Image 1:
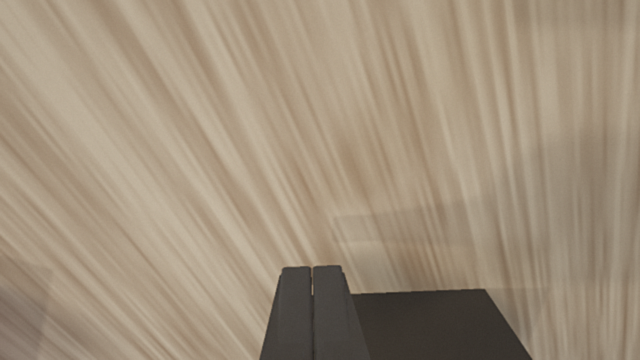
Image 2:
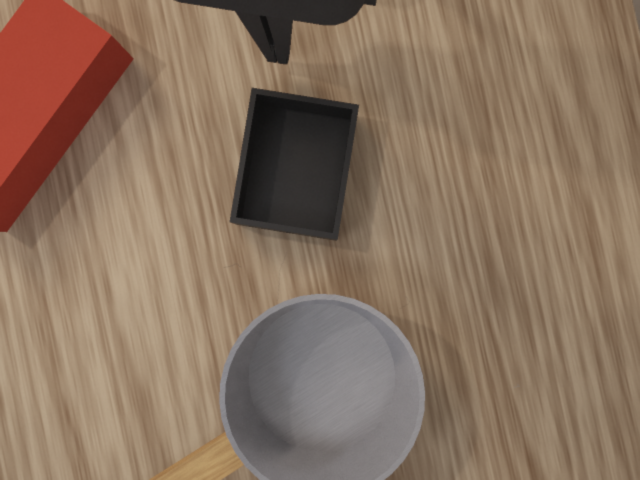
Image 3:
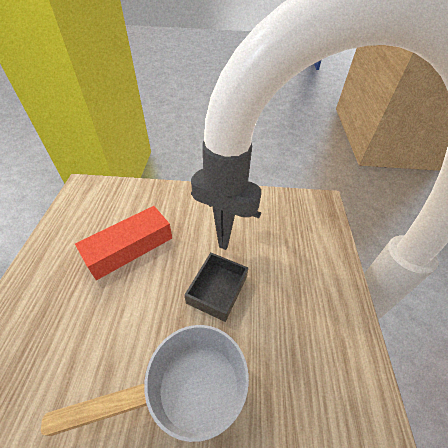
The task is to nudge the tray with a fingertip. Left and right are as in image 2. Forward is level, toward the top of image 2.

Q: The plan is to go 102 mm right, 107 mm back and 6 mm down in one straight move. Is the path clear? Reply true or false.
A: false
